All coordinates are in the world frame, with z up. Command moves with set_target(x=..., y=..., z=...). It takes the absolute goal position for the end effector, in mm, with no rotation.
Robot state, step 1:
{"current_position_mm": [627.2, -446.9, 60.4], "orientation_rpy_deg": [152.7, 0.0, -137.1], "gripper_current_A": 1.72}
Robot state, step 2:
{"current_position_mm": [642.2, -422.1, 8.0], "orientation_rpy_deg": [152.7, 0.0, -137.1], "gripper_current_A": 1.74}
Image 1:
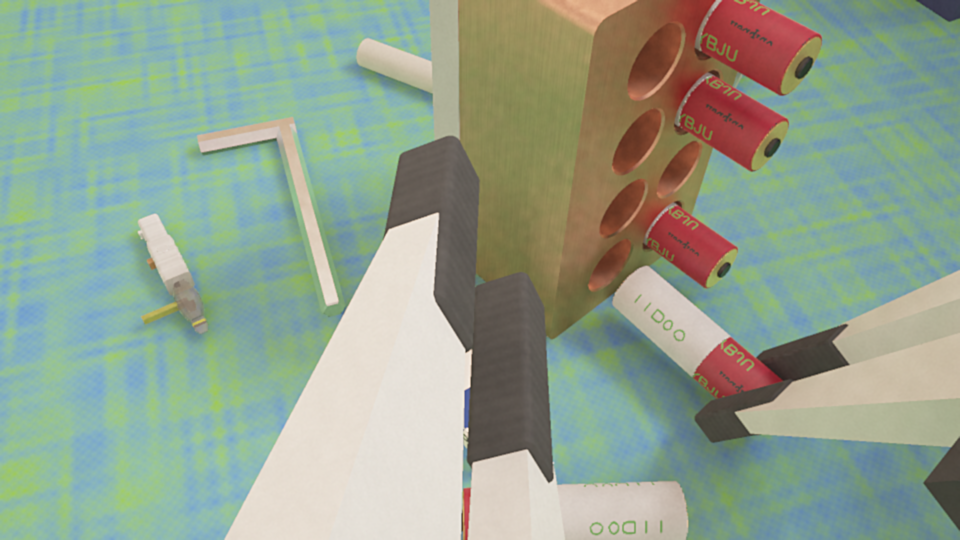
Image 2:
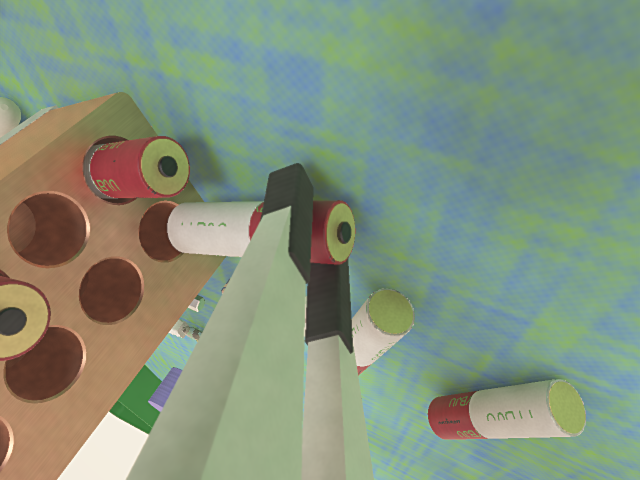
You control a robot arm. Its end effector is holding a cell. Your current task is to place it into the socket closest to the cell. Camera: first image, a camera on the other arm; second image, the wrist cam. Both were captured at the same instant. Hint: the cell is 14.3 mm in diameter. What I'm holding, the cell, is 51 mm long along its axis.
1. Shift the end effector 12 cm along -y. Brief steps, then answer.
Now at [642.2, -422.1, 8.0]
Move by [0.0, -120.0, 0.0]
x: 642.2 + 0.0 = 642.2
y: -422.1 - 120.0 = -542.1
z: 8.0 + 0.0 = 8.0
So: set_target(x=642.2, y=-542.1, z=8.0)
